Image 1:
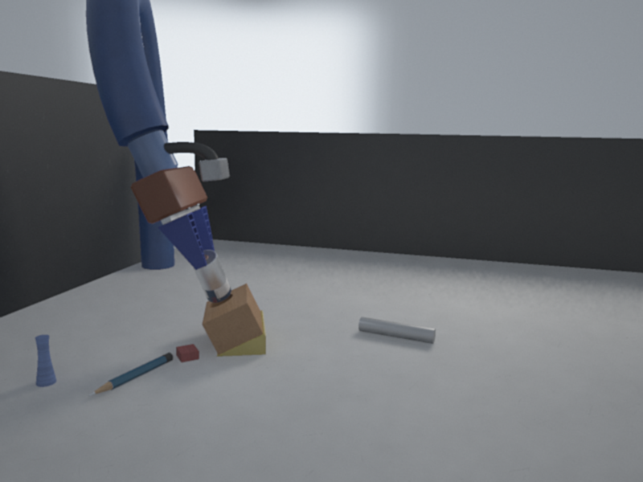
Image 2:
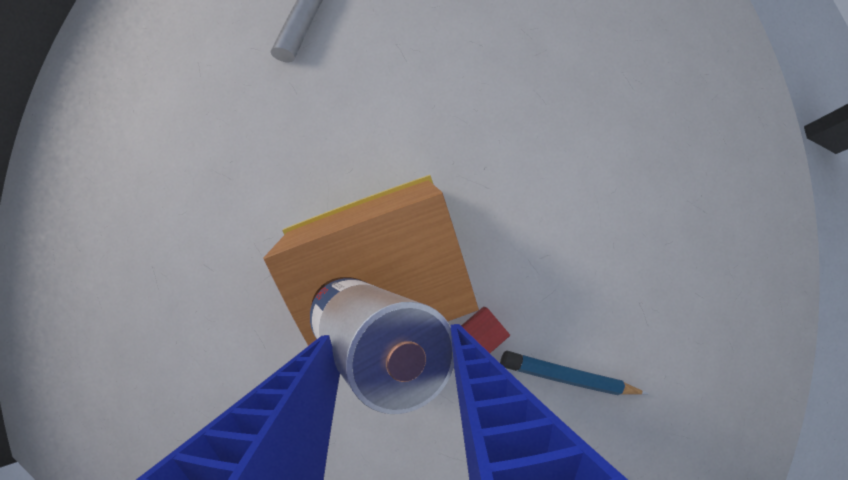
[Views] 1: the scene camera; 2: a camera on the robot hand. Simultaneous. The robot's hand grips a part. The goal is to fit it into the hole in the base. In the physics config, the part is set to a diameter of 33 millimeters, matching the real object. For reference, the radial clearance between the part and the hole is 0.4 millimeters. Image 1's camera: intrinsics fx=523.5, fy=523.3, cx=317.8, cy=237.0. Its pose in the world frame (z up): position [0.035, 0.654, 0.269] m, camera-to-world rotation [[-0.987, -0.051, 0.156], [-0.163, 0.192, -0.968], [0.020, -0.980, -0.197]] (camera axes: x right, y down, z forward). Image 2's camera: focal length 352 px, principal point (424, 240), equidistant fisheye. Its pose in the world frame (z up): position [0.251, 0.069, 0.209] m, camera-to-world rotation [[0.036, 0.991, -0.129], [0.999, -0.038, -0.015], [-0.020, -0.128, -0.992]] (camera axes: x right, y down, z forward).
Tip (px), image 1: (219, 293)
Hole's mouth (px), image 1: (221, 300)
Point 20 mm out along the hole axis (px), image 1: (214, 287)
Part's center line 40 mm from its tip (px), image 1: (209, 270)
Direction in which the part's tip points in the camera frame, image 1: [0.19, 0.77, 0.60]
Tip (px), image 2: (347, 316)
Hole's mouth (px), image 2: (347, 310)
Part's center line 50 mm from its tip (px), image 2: (390, 349)
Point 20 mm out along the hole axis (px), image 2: (344, 333)
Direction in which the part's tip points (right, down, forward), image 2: [-0.45, 0.00, 0.89]
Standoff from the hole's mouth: 10 mm
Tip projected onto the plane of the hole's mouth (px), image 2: (349, 305)
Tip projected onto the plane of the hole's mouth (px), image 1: (222, 300)
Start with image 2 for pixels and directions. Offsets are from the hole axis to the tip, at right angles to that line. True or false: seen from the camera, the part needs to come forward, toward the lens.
False
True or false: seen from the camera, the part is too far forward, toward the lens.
True
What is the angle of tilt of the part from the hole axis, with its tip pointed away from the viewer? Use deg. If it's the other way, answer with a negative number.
19
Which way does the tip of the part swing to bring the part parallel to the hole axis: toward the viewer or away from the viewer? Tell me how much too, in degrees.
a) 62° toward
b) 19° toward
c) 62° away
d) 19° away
b
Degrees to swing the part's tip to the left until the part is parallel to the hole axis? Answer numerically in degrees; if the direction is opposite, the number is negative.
-16
